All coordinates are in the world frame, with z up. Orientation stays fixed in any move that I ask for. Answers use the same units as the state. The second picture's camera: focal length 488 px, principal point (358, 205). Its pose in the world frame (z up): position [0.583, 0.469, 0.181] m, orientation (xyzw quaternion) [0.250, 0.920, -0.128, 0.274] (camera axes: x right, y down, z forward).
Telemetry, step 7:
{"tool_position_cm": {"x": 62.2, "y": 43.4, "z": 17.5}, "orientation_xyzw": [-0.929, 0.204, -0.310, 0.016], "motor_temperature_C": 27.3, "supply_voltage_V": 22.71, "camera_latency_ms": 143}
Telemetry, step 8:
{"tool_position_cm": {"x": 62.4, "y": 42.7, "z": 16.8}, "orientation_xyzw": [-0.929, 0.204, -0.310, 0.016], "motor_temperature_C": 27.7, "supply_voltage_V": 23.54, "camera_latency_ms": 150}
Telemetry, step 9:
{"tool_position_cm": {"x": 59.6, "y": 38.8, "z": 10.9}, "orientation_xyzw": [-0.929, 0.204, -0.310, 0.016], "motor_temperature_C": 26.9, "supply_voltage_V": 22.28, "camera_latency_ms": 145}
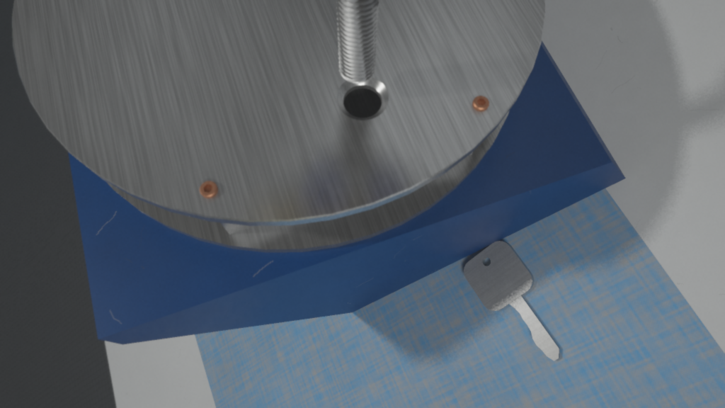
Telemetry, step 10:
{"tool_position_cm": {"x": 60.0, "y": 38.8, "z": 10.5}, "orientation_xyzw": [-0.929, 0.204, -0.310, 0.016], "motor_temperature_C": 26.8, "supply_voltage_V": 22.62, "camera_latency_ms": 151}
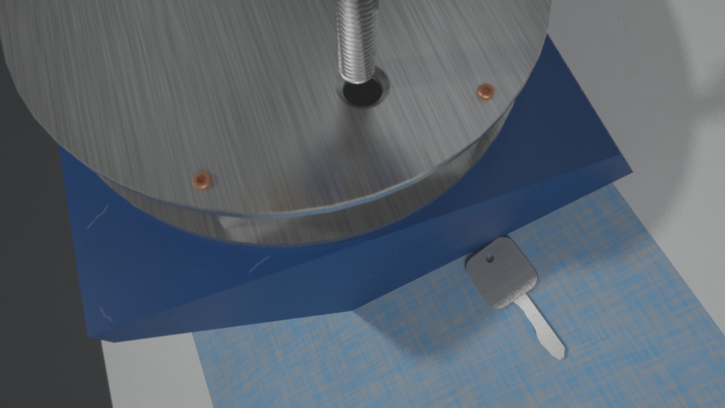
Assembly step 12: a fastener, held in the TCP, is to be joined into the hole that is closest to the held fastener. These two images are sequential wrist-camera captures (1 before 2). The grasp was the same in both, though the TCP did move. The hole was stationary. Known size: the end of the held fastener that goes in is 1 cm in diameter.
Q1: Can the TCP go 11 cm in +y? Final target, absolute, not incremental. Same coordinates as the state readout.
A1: {"x": 60.0, "y": 49.8, "z": 10.5}
